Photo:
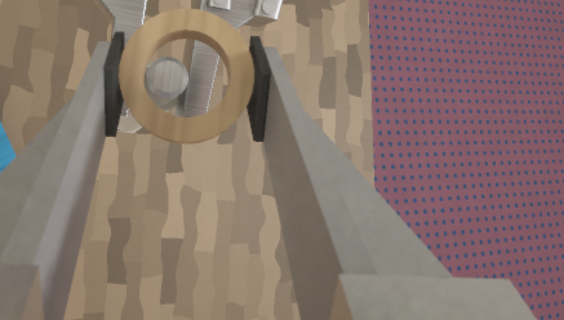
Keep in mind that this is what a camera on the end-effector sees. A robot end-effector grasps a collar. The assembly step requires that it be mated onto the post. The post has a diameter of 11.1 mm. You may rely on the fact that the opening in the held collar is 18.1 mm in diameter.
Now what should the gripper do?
Tilt the collar's tail end 10 degrees right, pivoting on its leading end. Move the collar 4.5 mm toward the top of the picture. Then slide it straight on.
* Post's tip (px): [168, 76]
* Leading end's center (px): [186, 79]
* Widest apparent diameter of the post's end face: 32 px
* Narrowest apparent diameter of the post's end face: 31 px
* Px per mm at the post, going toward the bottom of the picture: 3.8
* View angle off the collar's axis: 11 degrees
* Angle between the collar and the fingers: 39 degrees
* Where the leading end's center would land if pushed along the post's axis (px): [168, 93]
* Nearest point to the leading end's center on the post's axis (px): [186, 58]
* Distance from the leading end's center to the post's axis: 4.5 mm
